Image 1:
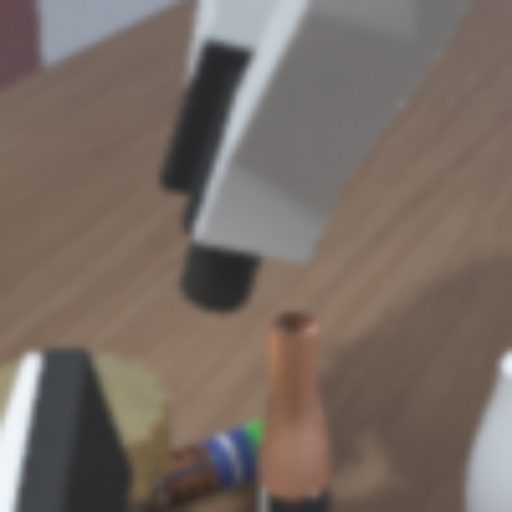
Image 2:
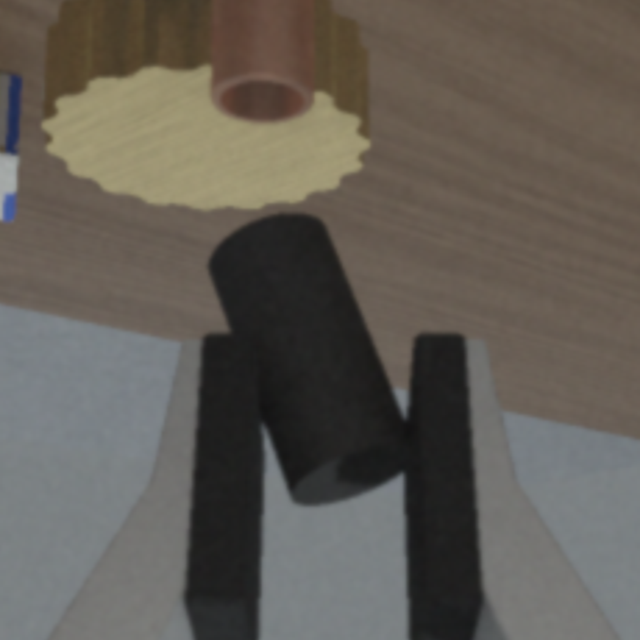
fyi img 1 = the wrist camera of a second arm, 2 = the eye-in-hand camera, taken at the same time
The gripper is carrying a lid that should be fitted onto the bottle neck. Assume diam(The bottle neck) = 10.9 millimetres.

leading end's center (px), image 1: [214, 288]
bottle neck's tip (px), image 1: [292, 321]
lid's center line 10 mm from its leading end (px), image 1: [225, 252]
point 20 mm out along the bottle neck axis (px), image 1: [292, 234]
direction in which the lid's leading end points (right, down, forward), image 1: [-0.31, 0.60, 0.74]
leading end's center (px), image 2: [267, 249]
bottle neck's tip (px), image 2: [262, 101]
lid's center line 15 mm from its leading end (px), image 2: [310, 359]
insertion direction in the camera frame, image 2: [0.00, -0.98, 0.20]
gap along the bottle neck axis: 10 mm
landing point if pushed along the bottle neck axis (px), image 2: [268, 167]
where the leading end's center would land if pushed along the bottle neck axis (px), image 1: [216, 332]
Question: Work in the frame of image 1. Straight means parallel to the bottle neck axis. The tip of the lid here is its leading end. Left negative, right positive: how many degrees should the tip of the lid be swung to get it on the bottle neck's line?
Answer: 14°
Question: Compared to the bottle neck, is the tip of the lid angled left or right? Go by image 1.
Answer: Left.
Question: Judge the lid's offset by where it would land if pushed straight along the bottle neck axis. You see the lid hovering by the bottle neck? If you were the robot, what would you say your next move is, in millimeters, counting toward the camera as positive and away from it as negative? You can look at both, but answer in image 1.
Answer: -4 mm
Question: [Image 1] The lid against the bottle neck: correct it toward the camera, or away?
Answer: away
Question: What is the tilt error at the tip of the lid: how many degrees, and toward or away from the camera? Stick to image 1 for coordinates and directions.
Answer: 17° away from the camera
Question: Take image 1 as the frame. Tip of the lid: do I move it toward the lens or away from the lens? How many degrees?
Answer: Toward the lens, 17°
